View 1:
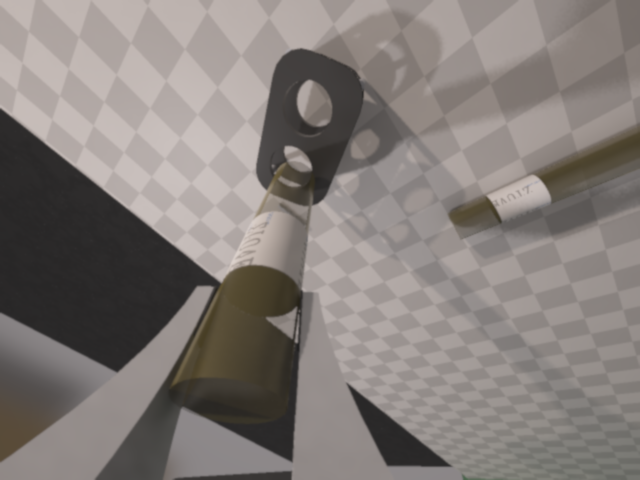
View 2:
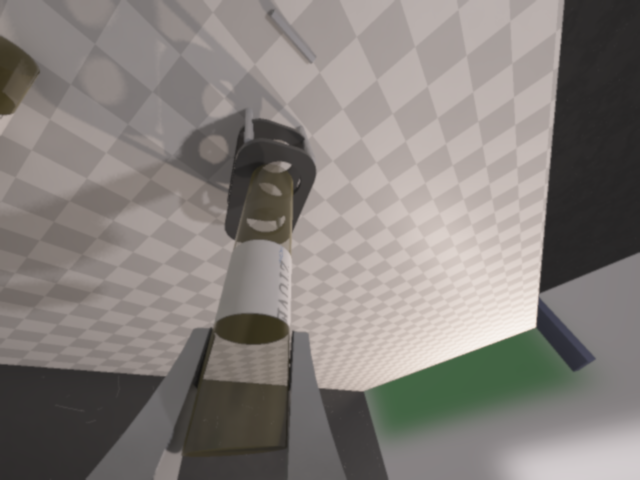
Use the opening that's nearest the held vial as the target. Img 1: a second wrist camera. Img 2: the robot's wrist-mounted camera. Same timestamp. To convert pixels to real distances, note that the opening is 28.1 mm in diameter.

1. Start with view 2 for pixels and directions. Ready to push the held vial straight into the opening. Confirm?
No. Tilt the held vial's rear end 8° to the right, pivoting on its tip. Shift the held vial 4.6 mm to the right and 4.7 mm further from the camera. Then slide it straight in.
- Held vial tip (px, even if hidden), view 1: (295, 180)
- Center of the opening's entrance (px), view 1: (290, 168)
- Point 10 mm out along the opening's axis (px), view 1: (286, 174)
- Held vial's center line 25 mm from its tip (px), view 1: (289, 198)
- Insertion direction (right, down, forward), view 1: [0.16, -0.57, 0.80]
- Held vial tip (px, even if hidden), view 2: (272, 182)
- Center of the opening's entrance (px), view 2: (279, 181)
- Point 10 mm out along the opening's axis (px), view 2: (281, 190)
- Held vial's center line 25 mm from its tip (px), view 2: (268, 207)
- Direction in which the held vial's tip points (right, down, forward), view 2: [-0.07, -0.71, 0.70]
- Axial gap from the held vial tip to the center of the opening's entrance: 7.2 mm
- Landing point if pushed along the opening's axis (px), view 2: (271, 176)
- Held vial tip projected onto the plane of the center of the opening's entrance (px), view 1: (297, 176)
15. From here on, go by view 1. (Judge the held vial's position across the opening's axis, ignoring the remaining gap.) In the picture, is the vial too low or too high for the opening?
It's too low in the picture.
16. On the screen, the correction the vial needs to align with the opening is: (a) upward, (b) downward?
(a) upward
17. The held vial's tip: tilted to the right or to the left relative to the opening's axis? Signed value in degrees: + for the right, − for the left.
-8
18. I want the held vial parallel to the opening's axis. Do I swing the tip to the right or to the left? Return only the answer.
Right
